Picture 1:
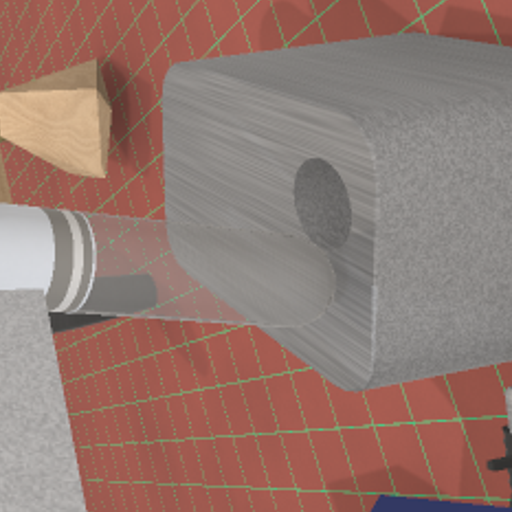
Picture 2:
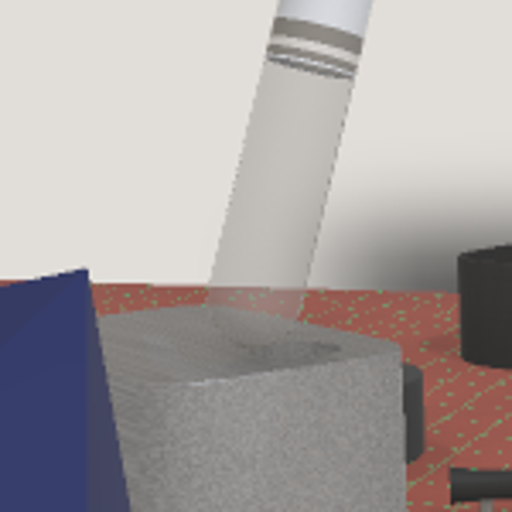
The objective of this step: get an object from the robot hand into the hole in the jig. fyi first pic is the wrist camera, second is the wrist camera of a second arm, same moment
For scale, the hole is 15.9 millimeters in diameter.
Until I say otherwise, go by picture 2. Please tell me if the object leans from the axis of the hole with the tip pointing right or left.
left
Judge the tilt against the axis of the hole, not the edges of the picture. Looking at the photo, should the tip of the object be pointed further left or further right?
It should be pointed further right.
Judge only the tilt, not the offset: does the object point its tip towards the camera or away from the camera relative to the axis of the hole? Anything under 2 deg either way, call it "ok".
towards
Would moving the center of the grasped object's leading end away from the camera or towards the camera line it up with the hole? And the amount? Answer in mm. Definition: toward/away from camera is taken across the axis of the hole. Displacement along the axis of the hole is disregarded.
away, 9.9 mm
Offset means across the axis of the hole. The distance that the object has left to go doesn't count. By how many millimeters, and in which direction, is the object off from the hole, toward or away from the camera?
9.9 mm toward the camera
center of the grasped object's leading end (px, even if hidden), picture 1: (322, 283)
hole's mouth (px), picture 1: (321, 204)
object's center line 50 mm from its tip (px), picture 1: (51, 259)
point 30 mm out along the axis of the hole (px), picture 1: (155, 231)
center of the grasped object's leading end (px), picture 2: (243, 347)
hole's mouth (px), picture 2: (294, 349)
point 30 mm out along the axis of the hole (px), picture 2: (288, 171)
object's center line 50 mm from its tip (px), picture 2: (314, 48)
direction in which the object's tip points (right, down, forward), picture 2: [-0.23, 0.96, -0.14]
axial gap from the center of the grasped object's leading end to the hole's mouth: 2.6 mm
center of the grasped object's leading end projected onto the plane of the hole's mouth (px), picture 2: (243, 362)
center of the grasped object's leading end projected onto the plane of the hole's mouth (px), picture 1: (335, 280)
